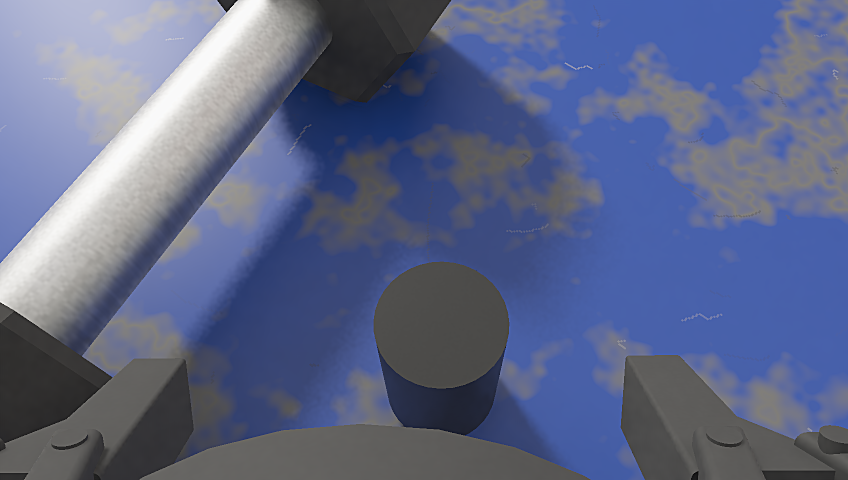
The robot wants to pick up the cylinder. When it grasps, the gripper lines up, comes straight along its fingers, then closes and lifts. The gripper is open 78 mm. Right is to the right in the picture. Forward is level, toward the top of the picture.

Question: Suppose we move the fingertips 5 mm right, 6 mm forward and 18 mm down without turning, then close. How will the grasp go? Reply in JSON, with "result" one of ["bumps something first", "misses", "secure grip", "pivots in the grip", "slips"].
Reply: {"result": "secure grip"}

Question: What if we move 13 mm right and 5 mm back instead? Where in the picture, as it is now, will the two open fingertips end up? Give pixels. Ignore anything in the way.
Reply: (259, 424) and (702, 422)

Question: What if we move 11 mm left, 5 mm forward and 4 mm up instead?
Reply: (130, 364) and (564, 361)
